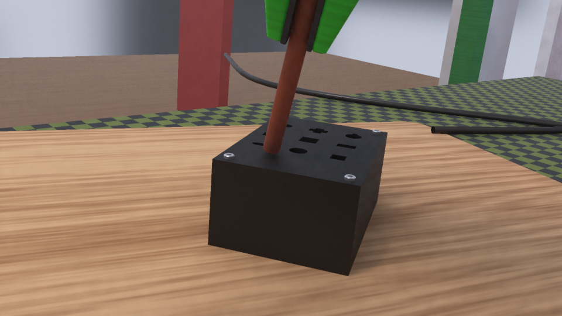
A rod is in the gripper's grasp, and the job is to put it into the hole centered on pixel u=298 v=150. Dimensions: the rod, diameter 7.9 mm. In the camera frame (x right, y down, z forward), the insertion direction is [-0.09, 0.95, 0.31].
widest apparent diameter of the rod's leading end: 13 px
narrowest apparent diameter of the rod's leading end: 8 px
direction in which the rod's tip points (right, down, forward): [-0.21, 0.77, 0.60]
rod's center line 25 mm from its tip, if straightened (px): [275, 96]
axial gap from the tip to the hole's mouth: 1.2 mm
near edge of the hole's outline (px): [298, 153]
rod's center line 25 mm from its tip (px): [282, 104]
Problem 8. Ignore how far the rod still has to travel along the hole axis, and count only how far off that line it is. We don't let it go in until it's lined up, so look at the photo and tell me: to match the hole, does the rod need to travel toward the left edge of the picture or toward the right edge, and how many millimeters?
Toward the right edge, 12.5 mm
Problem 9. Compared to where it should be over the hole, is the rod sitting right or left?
left
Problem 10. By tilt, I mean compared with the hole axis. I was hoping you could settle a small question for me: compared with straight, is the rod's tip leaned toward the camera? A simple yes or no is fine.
No
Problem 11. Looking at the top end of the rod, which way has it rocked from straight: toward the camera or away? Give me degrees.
Toward the camera, 19°
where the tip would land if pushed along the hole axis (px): [270, 152]
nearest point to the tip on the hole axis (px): [298, 148]
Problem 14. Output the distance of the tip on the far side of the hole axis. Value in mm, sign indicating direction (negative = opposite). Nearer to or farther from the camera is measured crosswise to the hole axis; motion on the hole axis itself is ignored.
-7.1
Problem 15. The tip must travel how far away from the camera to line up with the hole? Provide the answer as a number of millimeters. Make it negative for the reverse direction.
7.1
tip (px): [271, 150]
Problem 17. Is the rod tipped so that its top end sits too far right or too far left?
right
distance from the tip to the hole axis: 14.4 mm
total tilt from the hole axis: 21°
